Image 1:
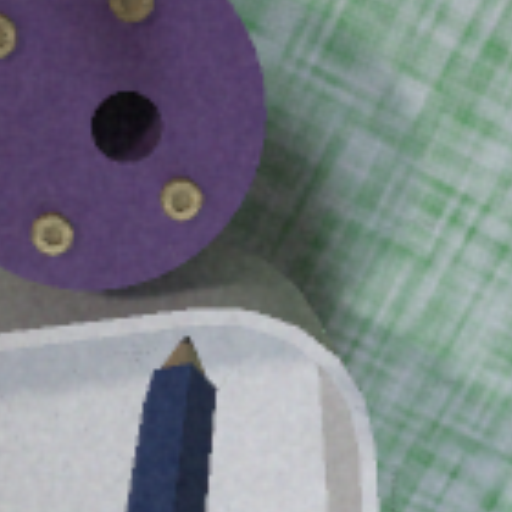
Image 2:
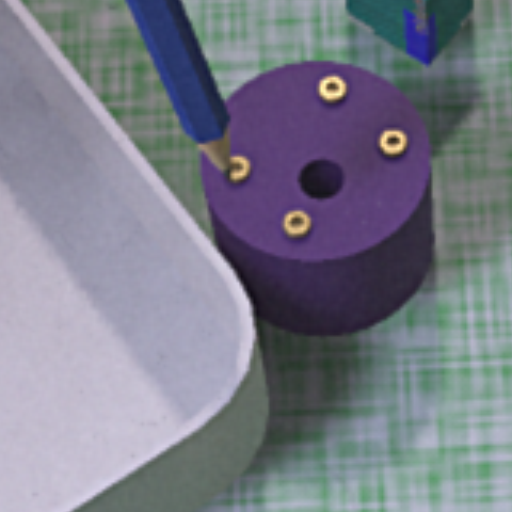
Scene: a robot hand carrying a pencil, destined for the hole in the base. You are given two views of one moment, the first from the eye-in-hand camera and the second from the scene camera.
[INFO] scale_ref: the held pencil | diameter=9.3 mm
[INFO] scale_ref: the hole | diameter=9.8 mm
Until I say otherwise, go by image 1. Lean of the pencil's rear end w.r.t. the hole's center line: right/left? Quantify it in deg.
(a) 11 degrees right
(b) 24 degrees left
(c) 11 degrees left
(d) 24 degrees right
c
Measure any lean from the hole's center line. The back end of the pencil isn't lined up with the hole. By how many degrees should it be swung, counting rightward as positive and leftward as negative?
+11°
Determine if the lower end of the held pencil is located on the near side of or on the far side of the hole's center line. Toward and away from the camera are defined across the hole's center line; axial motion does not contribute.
far side
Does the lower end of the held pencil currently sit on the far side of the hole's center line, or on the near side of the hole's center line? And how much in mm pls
far side, 21.9 mm
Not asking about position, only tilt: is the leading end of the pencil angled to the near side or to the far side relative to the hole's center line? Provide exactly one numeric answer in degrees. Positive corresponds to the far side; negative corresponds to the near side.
-1
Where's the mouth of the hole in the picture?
[126, 127]
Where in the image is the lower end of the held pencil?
[187, 339]
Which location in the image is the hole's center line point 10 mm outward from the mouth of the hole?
[133, 144]
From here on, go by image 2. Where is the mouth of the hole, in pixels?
[321, 179]
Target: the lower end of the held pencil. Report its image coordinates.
[230, 177]
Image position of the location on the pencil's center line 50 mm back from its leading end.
[158, 11]
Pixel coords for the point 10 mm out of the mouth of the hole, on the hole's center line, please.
[318, 154]
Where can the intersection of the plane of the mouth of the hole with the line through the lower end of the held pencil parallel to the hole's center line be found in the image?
[243, 243]
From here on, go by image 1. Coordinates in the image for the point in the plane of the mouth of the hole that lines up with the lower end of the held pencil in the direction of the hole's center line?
[164, 277]
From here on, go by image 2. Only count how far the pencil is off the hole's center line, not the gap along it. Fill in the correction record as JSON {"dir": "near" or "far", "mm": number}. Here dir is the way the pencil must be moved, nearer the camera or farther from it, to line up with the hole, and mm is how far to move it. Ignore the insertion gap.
{"dir": "far", "mm": 12.3}
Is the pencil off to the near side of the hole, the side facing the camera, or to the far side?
near
